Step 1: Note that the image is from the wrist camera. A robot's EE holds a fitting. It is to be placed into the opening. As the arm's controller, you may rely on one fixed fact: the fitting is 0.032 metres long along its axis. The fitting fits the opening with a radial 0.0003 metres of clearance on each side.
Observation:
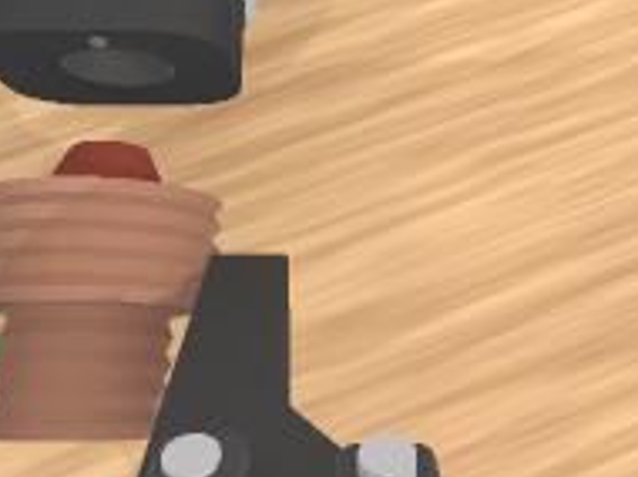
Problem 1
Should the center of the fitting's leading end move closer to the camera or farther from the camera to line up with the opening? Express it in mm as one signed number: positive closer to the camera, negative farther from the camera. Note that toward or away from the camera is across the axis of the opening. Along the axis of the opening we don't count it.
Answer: +3
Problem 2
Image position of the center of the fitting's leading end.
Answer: (110, 150)
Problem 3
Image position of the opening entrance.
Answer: (119, 68)
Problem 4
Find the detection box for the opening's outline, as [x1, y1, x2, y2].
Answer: [61, 49, 175, 85]
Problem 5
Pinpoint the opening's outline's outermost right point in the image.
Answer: (175, 72)
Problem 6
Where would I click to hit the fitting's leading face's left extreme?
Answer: (70, 147)
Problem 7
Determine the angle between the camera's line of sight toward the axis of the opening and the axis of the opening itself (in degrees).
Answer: 71.5
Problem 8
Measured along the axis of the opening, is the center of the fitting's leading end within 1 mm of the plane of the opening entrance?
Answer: no
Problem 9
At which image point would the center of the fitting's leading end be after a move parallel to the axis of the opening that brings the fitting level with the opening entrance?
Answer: (119, 76)
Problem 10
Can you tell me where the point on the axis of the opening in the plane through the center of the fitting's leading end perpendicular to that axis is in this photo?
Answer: (110, 143)
